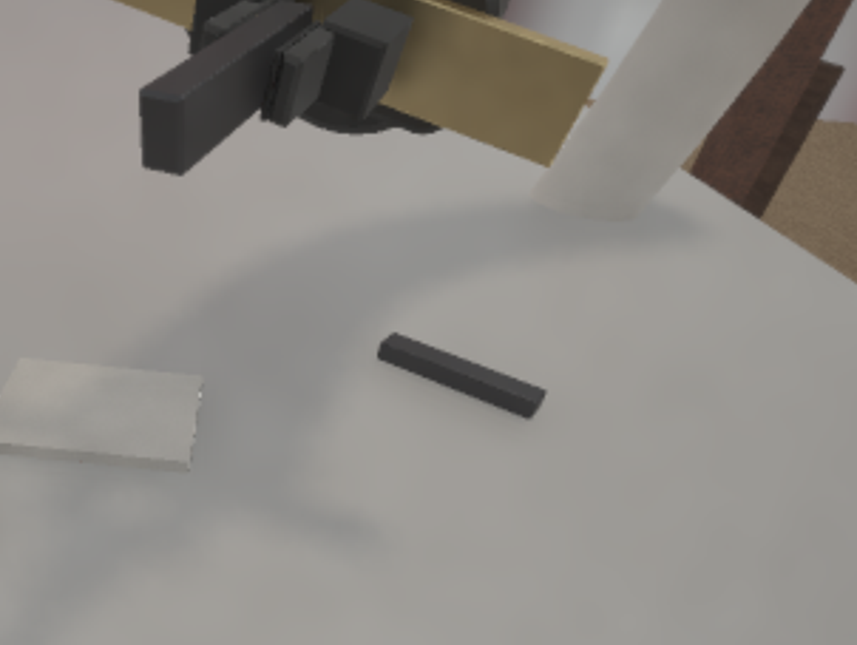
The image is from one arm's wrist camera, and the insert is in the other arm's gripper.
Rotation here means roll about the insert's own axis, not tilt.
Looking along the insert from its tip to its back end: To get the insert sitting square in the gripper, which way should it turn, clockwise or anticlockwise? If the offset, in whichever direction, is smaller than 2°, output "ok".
clockwise

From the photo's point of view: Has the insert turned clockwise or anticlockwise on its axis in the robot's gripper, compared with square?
anticlockwise

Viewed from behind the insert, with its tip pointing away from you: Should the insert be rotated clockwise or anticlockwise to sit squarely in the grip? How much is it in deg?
10° anticlockwise
